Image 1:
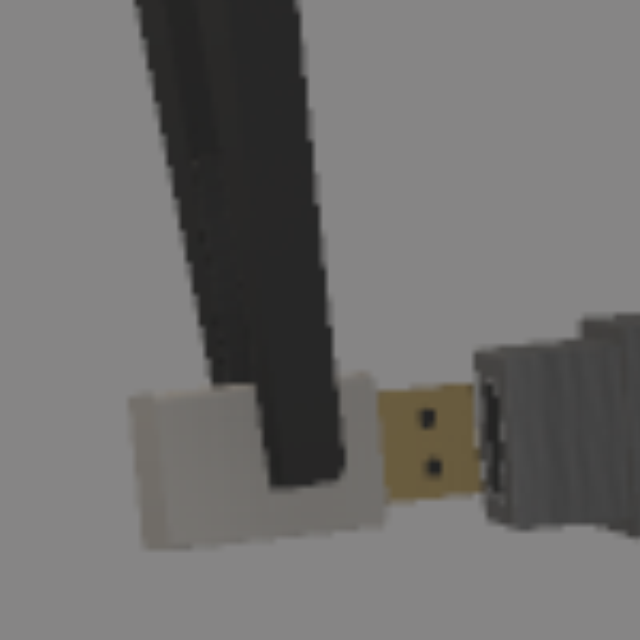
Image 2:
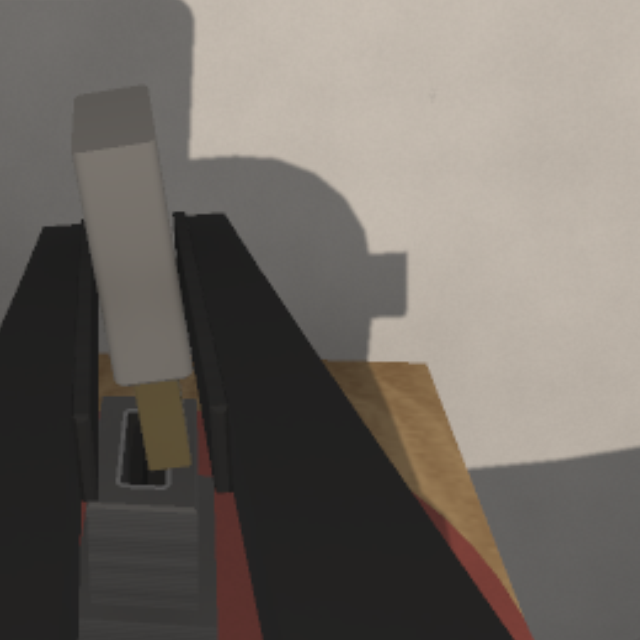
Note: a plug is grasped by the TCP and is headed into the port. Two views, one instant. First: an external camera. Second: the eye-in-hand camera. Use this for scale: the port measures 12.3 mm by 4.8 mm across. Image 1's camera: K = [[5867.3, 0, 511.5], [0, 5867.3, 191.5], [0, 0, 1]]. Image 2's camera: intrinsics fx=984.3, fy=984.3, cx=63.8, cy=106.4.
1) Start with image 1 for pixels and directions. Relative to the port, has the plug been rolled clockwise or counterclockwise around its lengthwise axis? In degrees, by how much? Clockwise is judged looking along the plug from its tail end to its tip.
counterclockwise, 5 degrees

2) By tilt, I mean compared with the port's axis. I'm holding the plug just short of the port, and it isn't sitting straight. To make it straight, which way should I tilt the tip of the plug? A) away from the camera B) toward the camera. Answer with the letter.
B

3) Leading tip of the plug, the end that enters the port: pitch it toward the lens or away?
Toward the lens

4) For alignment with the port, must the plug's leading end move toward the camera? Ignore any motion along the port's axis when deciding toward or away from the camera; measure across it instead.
yes

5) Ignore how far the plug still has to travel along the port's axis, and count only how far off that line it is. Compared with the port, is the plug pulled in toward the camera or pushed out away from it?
Pushed out
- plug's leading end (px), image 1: (469, 438)
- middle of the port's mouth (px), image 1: (494, 439)
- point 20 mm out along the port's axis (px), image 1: (316, 458)
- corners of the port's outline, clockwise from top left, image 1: (483, 381), (497, 384), (505, 498), (491, 494)
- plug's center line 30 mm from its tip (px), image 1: (213, 466)
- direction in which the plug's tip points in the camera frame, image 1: [0.90, -0.08, 0.42]
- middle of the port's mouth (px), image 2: (145, 446)
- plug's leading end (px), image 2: (166, 433)
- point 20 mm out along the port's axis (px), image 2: (142, 287)
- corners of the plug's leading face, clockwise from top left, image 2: (143, 402), (182, 397), (192, 467), (149, 472)
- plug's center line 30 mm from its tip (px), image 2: (123, 184)
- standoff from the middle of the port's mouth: 0.002 m
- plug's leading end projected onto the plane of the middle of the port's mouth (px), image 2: (166, 448)
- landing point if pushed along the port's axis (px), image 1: (487, 436)
